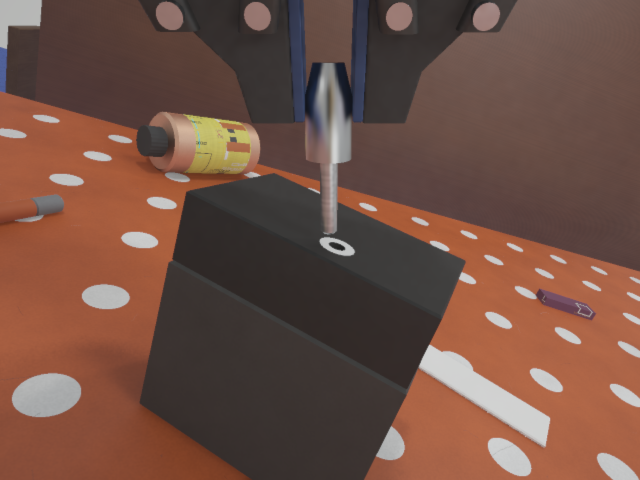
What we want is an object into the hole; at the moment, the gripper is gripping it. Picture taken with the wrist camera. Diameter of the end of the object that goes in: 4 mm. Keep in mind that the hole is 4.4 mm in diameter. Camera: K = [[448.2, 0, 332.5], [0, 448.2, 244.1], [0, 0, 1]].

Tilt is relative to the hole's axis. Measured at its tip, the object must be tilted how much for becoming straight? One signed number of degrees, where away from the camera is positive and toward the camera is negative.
-3°

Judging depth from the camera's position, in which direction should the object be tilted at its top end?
Away from the camera's position

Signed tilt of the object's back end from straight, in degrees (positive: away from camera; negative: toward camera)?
-3°

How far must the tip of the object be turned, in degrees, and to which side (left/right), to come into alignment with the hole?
18 degrees, left

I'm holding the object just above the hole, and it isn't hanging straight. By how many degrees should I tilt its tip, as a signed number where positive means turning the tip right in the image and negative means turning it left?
-18°

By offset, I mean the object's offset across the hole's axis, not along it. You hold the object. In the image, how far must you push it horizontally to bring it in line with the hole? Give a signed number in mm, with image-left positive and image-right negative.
-3.1 mm

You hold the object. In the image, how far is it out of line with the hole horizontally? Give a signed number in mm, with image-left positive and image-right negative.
+3.1 mm
